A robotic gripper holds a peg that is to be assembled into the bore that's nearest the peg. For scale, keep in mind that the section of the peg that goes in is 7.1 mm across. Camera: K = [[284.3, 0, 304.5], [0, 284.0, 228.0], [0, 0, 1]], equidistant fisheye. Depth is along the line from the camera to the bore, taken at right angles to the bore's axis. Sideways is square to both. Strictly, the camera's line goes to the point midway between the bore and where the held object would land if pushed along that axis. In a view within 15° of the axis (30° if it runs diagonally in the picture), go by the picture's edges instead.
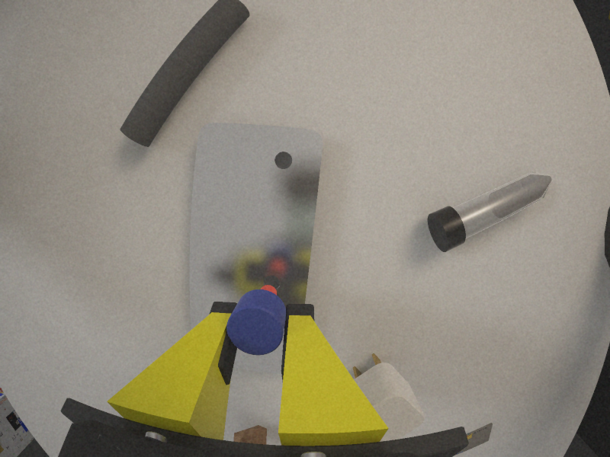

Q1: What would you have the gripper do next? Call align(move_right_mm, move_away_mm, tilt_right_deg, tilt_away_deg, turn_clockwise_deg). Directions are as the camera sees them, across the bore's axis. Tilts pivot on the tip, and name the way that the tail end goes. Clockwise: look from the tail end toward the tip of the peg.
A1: align(0.0, 0.0, 0, 0, 0)

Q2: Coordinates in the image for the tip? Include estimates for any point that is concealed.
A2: (268, 292)

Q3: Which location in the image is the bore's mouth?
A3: (271, 283)

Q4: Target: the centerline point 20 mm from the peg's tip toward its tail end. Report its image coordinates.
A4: (261, 313)

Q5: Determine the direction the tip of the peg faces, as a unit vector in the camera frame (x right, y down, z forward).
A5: [0.01, -0.15, 0.99]

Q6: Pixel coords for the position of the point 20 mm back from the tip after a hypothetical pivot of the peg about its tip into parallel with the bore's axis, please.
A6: (261, 313)

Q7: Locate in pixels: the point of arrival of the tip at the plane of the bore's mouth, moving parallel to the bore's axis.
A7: (271, 283)
